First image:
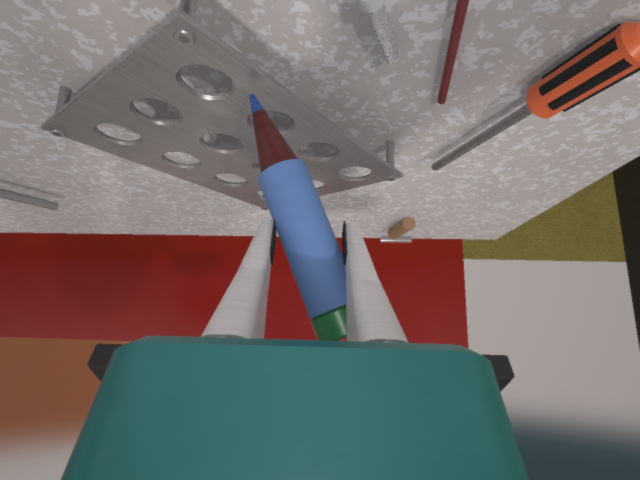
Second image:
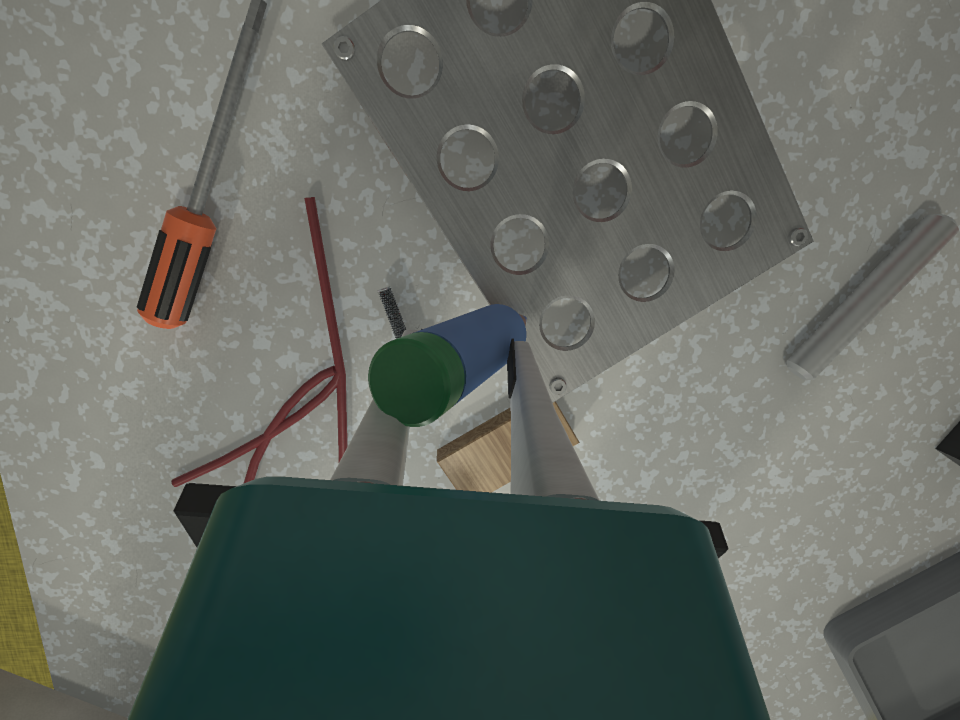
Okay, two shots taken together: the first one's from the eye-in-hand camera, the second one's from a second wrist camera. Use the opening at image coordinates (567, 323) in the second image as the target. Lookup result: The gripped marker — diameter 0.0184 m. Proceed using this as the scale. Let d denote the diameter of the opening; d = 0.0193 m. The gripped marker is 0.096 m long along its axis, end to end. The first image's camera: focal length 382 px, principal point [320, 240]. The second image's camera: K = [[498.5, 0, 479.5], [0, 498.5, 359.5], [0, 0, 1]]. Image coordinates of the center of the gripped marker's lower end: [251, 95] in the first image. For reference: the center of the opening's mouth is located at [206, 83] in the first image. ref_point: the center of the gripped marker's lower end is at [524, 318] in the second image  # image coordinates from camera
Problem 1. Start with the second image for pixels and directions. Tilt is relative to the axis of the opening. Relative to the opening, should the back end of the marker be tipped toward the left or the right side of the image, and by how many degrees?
Toward the right side, 23 degrees

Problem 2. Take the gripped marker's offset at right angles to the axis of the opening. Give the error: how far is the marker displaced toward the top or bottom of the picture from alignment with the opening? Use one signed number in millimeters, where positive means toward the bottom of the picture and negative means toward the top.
-3 mm

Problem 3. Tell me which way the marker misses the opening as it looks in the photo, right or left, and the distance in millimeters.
Left, 17 millimeters

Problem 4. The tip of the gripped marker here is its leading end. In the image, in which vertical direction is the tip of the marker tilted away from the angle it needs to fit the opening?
Down

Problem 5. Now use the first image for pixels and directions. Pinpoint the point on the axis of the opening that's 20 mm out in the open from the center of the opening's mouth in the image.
[200, 131]

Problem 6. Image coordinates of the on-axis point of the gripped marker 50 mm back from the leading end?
[297, 211]

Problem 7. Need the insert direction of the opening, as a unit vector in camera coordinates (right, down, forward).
[0.03, -0.97, 0.22]

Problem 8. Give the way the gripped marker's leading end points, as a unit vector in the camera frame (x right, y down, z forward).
[-0.36, -0.91, 0.20]

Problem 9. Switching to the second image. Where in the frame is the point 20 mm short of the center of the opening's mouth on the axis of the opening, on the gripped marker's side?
[580, 334]

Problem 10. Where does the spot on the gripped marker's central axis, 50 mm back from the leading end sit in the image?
[481, 342]

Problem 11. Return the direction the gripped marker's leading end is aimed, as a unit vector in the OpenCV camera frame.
[0.33, -0.21, 0.92]

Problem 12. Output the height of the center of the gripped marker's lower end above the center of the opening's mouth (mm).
4 mm

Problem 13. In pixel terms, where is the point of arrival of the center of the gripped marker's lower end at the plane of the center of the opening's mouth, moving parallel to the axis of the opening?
[522, 316]

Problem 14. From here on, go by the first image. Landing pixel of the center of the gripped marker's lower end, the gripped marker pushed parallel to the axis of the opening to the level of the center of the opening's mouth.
[252, 86]
